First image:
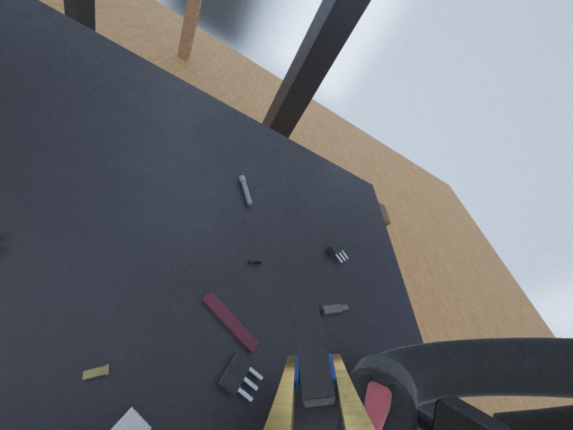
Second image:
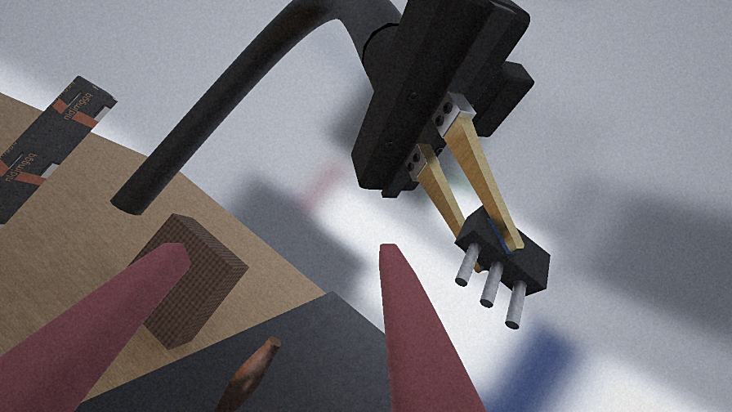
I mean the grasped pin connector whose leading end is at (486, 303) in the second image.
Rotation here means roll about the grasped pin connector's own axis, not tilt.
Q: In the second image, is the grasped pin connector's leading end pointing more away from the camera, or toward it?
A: Toward
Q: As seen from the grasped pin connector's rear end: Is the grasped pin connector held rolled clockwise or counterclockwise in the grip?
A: Counterclockwise
